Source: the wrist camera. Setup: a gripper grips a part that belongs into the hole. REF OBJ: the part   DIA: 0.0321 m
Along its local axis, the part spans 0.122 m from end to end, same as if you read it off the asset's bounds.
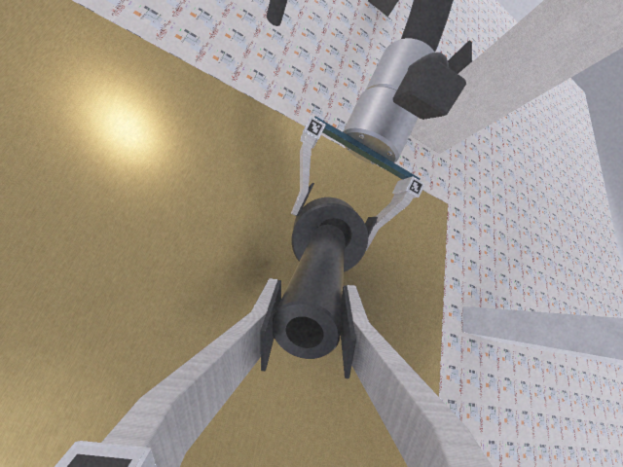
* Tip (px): [328, 240]
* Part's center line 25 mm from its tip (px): [325, 250]
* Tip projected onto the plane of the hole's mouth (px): [327, 238]
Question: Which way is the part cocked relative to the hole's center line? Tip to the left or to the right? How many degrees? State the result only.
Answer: Right, 10 deg
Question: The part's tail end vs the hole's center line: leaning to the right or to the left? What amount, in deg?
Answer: Left, 10 deg
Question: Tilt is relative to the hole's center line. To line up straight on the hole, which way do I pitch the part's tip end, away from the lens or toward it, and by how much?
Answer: Toward the lens, 3°
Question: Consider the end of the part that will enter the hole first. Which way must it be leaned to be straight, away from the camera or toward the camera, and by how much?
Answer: Toward the camera, 3°
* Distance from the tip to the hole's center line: 6 mm
